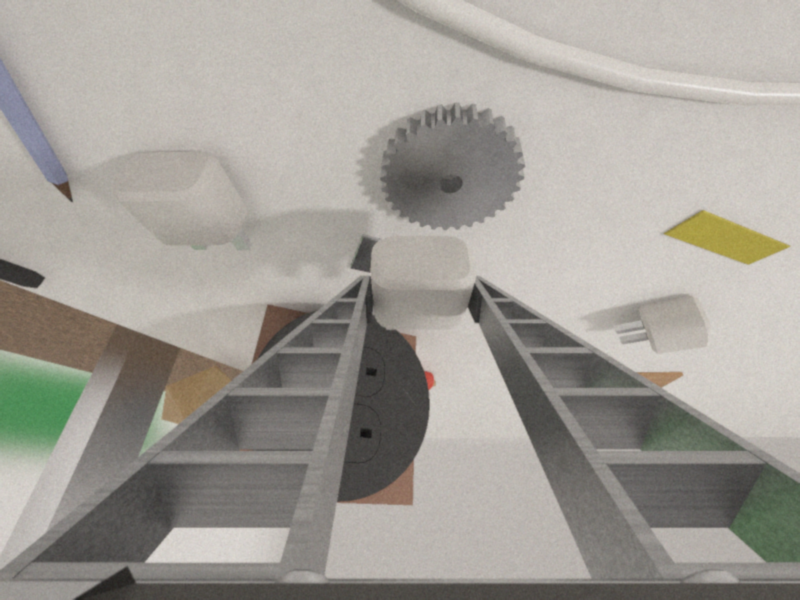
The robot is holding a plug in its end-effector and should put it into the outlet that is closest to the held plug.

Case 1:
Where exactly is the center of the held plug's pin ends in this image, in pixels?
(417, 326)
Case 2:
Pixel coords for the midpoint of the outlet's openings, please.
(355, 369)
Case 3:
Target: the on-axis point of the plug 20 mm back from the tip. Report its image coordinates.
(419, 300)
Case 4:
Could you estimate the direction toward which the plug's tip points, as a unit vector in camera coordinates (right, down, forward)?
[0.00, 0.62, 0.79]
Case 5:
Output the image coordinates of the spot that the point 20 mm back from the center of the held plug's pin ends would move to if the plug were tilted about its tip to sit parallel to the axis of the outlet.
(438, 309)
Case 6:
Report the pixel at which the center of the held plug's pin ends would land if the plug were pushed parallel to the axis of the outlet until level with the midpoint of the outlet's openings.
(361, 370)
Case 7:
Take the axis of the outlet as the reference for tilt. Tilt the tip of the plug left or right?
Left
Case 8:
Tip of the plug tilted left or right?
Right
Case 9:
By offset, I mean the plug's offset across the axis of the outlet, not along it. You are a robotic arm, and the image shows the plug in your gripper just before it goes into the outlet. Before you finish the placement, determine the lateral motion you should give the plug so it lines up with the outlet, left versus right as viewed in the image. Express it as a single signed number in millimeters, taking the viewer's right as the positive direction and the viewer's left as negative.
-4 mm
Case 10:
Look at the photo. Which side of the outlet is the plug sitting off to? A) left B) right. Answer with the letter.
B
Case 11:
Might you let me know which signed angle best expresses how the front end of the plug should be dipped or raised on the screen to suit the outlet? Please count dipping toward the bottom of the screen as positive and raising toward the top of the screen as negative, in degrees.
-9°
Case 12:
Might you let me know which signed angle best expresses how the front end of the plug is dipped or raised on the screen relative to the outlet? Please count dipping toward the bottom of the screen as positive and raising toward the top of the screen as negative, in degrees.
+9°
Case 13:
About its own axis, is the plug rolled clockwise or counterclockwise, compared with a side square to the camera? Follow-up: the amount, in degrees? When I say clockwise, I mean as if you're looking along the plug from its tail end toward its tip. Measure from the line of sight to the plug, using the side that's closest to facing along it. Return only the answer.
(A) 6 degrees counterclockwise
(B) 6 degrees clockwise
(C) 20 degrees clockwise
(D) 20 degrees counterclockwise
A
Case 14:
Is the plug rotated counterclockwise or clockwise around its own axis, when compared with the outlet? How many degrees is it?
1 degree counterclockwise
